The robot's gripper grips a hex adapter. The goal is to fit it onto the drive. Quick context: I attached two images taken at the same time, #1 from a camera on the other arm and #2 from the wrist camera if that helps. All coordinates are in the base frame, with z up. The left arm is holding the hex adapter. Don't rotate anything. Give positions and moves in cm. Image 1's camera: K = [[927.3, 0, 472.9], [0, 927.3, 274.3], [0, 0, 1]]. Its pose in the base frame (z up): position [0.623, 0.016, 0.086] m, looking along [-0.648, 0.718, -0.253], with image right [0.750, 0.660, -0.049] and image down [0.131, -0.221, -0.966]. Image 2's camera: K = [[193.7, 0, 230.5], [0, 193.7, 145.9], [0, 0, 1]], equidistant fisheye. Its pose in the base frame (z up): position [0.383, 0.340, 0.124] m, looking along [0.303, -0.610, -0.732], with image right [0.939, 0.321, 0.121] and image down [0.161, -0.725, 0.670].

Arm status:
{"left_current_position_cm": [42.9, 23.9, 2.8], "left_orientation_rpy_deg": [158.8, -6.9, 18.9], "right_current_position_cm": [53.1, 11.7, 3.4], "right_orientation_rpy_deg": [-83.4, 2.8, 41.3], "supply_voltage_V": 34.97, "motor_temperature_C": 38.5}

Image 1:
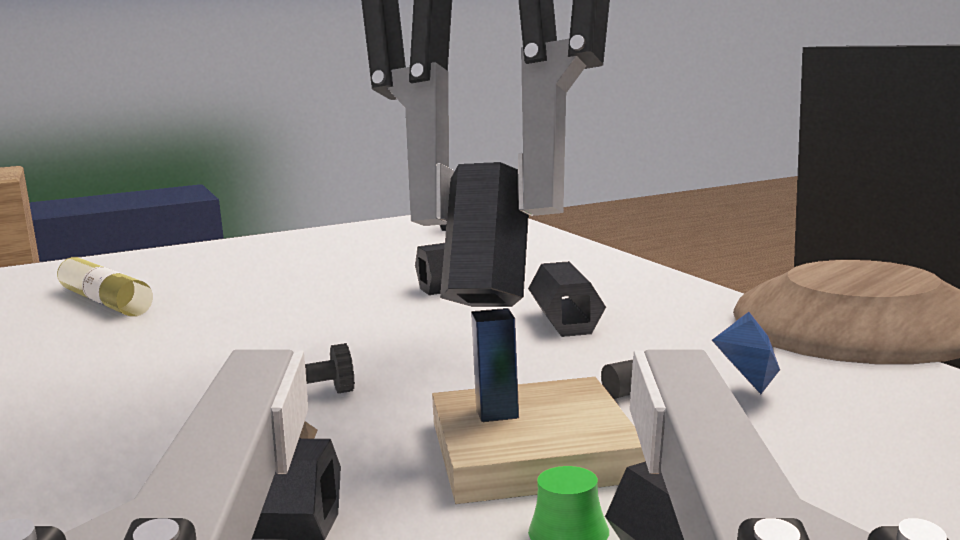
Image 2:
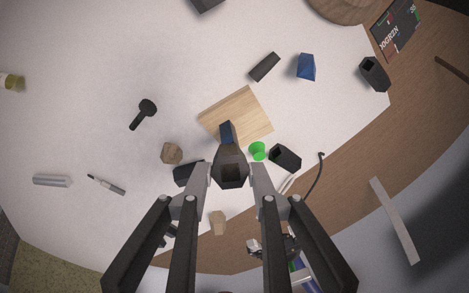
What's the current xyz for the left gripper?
[42.9, 23.9, 2.8]
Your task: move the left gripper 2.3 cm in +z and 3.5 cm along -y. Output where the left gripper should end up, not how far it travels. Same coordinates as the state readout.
[42.9, 20.4, 5.1]
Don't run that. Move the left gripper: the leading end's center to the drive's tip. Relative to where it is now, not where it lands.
[0.1, 0.4, -0.6]
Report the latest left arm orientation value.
[158.8, -6.9, 18.9]
